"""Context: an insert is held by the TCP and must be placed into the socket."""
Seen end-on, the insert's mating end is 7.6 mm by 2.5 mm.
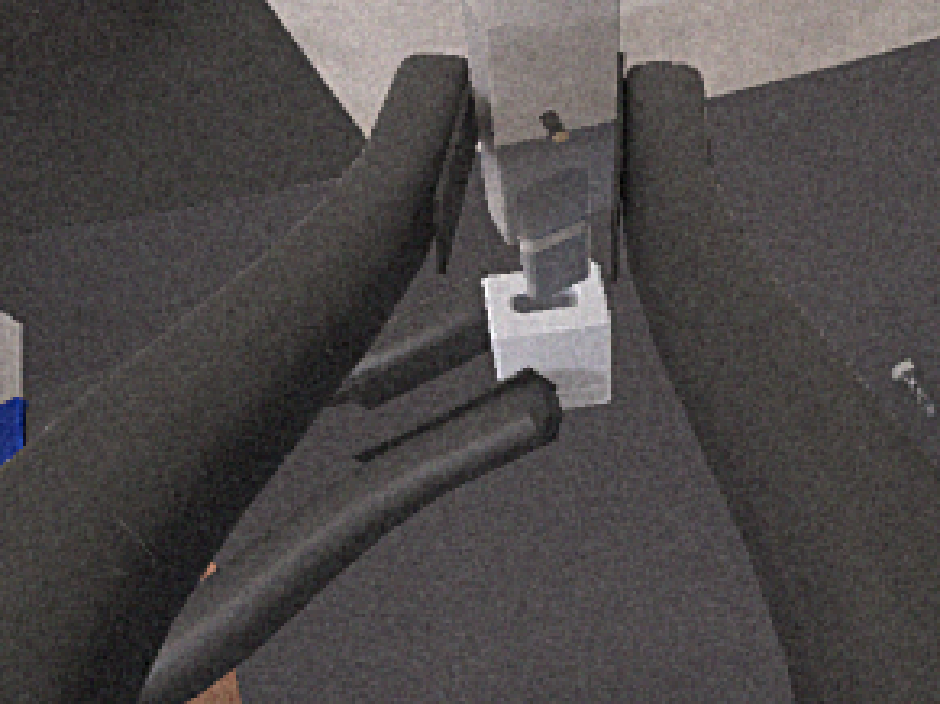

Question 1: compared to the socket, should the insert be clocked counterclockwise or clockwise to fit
clockwise
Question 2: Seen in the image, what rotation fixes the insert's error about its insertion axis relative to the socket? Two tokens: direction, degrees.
clockwise 18
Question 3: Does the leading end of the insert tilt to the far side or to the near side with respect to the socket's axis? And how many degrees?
0 degrees
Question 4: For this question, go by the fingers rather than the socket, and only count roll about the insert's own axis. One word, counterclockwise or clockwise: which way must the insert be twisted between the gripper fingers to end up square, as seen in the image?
clockwise
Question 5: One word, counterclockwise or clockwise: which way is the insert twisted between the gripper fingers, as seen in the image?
counterclockwise
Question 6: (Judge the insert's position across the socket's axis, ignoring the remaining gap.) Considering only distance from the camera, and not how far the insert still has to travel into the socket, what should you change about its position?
Move it farther from the camera
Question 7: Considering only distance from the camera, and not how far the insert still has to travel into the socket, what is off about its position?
It is too close to the camera
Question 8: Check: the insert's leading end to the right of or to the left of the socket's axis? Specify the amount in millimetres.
Right, 1.6 mm
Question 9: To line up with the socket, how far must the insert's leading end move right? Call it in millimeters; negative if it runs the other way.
-1.6
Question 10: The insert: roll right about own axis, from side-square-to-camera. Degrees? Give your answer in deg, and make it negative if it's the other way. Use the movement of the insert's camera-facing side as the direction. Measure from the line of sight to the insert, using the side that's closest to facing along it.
23
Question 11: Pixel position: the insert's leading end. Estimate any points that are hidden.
[558, 282]
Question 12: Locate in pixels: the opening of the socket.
[545, 298]
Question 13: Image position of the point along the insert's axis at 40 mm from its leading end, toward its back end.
[542, 41]
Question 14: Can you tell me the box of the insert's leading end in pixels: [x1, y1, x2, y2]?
[525, 263, 590, 300]
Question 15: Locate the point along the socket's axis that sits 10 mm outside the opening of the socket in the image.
[541, 254]
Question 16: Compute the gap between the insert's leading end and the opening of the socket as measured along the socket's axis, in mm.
8.4 mm
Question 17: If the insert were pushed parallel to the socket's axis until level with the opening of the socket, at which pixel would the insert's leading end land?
[560, 318]
